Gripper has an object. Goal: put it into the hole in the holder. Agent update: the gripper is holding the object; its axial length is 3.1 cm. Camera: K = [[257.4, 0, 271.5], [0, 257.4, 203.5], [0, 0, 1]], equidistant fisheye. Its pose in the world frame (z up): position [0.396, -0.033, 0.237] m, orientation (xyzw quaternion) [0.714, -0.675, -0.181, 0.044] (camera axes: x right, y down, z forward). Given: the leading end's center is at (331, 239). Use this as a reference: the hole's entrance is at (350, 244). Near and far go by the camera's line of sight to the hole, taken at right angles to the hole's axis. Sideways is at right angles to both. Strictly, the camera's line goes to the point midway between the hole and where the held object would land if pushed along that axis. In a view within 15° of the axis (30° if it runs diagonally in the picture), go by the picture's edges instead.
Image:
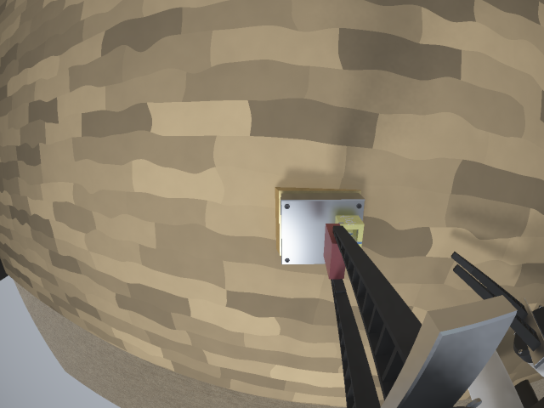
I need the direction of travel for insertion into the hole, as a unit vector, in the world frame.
[-0.01, 0.14, -0.99]
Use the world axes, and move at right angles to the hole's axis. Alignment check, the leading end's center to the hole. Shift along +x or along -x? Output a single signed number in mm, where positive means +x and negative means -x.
-13
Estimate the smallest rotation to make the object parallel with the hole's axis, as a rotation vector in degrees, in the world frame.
[0, 1, 0]
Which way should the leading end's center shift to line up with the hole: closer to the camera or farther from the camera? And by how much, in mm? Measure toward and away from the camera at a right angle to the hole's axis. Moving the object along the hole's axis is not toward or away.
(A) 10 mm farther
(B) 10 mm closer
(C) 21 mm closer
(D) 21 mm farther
D
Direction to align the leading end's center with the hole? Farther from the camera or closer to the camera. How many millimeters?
21 mm farther
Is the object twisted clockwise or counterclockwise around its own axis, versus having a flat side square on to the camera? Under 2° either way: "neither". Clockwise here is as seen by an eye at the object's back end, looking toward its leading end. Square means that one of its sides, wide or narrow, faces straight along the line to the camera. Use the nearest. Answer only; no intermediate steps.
clockwise
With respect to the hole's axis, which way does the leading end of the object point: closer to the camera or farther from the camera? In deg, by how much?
1° closer
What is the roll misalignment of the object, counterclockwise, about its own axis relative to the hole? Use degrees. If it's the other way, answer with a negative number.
0
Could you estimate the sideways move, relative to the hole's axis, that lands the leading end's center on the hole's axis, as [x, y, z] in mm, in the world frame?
[-12.9, -20.1, -2.7]
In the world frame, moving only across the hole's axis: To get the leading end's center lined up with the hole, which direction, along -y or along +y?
-y
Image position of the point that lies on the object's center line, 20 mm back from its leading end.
(335, 253)
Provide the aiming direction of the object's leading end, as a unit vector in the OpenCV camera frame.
[0.06, -0.32, 0.95]
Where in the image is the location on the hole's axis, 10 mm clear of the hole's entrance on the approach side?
(352, 250)
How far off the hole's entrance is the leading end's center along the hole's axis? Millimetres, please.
18 mm
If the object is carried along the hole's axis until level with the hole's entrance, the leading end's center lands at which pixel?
(327, 229)
